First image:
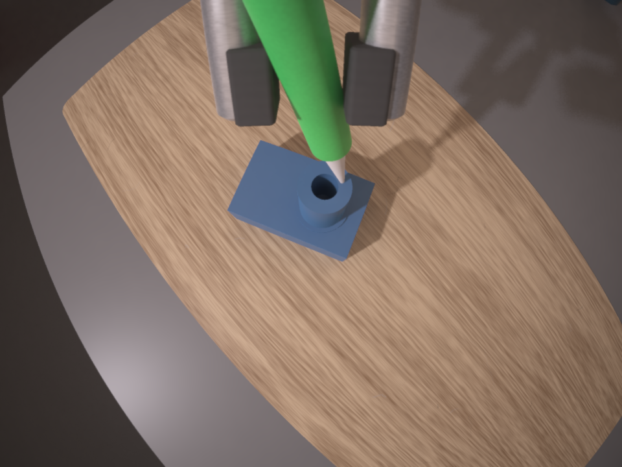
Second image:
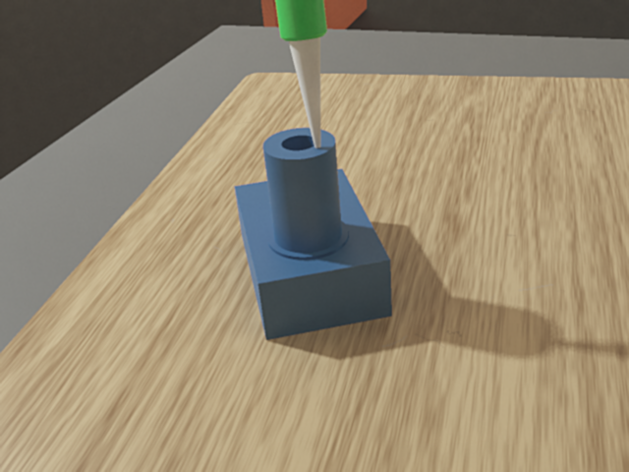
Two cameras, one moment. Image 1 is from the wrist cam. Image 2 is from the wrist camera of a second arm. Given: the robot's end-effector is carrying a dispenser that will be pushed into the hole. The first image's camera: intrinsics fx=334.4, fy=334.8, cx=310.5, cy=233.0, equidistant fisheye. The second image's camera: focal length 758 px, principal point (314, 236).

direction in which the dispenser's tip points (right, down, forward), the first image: [0.19, 0.22, 0.96]
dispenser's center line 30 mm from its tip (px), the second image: (304, 36)
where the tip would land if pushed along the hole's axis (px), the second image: (318, 148)
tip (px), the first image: (342, 181)
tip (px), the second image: (318, 146)
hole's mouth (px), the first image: (324, 186)
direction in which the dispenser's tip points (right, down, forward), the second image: [0.12, 0.93, 0.35]
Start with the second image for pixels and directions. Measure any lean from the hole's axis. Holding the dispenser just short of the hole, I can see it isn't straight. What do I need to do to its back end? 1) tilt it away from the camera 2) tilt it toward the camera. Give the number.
2
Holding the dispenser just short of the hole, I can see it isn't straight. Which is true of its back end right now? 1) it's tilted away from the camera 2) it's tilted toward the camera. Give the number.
1
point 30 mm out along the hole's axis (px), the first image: (328, 156)
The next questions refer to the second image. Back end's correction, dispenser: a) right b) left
a
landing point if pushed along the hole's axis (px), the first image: (342, 181)
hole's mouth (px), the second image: (299, 142)
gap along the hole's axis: 0.3 mm
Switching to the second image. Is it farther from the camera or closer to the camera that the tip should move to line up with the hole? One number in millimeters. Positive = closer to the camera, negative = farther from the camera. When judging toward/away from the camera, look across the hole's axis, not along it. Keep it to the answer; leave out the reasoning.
-4.5
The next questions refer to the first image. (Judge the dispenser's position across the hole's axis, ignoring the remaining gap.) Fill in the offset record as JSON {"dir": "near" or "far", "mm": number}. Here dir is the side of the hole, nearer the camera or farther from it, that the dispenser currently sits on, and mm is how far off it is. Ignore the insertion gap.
{"dir": "far", "mm": 3.5}
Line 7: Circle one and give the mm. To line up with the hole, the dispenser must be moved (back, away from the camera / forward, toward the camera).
Forward, toward the camera, 3.5 mm
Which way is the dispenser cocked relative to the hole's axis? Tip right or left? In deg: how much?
right, 12°
